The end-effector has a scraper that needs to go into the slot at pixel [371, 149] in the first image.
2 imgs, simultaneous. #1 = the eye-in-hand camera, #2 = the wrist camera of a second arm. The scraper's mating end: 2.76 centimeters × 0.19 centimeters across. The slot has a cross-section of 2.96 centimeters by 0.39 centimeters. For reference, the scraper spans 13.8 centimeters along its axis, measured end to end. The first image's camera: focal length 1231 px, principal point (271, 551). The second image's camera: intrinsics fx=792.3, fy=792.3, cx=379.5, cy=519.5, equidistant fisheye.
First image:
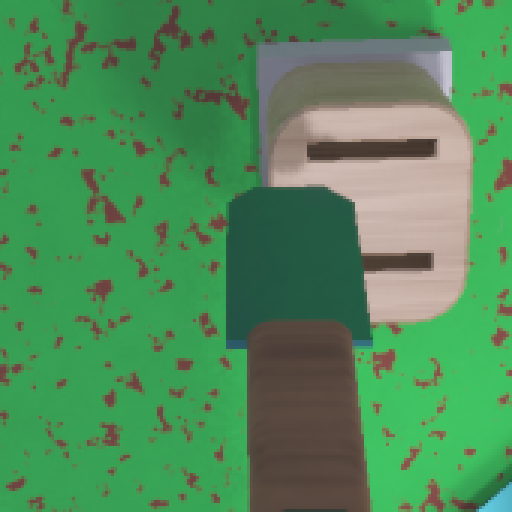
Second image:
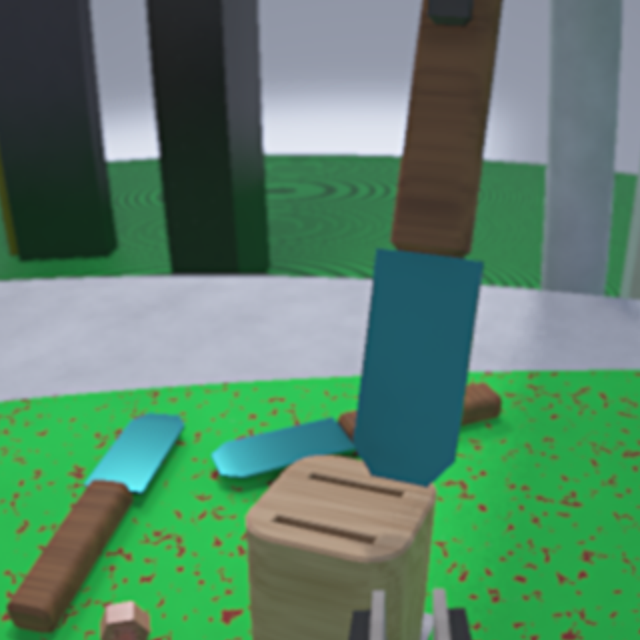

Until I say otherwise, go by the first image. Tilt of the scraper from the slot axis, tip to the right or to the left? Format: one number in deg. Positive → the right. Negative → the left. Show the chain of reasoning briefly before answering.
Tip at (289, 188)
50 mm back along its center line: (297, 316)
If it were straight, that would be at (295, 255)
The difference has a component of 3.1 px to the right
At about 5.28 px/mm, that's 3.1 / 5.28 = 0.6 mm
Its rear end leans asin(0.6 / 50) = 1° that way, so its tip points to the left
Final answer: -1
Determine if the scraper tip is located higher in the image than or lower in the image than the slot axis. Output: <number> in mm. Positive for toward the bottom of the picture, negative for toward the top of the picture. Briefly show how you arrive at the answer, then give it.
Tip at (289, 188), slot at (371, 149)
Gap along the axis ≈ 17.0 mm
Pushed straight in, it lands at (288, 169)
Its miss has a component of 19.8 px toward the bottom of the picture
Scale that way ≈ 4.41 px/mm
Offset = 19.8 / 4.41 = 4.5 mm
Final answer: +4.5
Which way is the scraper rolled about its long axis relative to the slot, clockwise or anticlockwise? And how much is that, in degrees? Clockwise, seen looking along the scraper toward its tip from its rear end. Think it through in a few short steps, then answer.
Across its tip, its midline runs from (254, 188) to (324, 187)
Matched to the slot, that would run from (254, 189) to (324, 186)
So it's rolled about 2° clockwise
Final answer: 2° clockwise
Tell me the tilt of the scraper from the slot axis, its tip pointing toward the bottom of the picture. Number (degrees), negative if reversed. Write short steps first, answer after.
Tip at (289, 188)
50 mm back along its center line: (297, 316)
If it were straight, that would be at (295, 255)
The difference has a component of 63.5 px toward the bottom of the picture
At about 5.13 px/mm, that's 63.5 / 5.13 = 12.4 mm
Its rear end leans asin(12.4 / 50) = 14° that way, so its tip points toward the top of the picture
Final answer: -14
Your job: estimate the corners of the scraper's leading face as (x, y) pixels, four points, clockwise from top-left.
(254, 186), (324, 185), (324, 189), (254, 190)
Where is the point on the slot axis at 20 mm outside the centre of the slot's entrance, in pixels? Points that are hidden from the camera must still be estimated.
(379, 170)
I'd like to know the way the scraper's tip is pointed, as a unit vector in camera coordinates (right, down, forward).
[-0.02, -0.70, 0.71]
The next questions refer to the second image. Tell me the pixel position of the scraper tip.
(399, 481)
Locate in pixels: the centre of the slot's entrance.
(323, 528)
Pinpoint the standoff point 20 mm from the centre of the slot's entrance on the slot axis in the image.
(324, 464)
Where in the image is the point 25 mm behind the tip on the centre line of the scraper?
(412, 387)
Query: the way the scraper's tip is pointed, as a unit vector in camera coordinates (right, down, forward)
[-0.12, 0.94, 0.31]
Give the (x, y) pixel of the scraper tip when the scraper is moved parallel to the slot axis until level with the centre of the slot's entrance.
(395, 536)
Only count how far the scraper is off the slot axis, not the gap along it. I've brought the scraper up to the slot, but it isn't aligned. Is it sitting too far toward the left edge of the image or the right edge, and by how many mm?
The right edge, 19.8 mm
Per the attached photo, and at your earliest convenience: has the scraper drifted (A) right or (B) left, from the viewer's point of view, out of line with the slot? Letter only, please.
A
